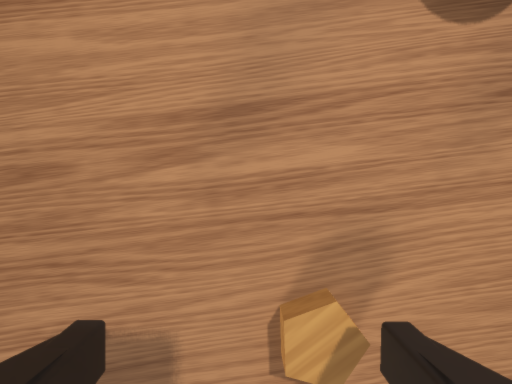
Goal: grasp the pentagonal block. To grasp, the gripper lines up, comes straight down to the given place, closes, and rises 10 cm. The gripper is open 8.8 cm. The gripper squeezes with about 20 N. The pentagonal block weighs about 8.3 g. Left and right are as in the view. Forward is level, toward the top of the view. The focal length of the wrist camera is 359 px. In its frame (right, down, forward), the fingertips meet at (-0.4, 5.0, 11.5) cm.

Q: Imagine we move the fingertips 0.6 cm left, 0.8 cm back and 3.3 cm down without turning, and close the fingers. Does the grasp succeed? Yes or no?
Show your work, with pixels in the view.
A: Open fingertips: (123, 327) and (336, 328)
Their height above the table: 0.5 cm
Way in: a finger hits the pentagonal block at (351, 320).
Answer: No

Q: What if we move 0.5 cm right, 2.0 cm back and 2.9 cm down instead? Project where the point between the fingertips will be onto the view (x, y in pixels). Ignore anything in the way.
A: (256, 362)

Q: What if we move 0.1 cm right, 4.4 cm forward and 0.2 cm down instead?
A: (247, 208)

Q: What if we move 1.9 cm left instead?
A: (184, 347)

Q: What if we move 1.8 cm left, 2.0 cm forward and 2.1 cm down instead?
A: (197, 268)
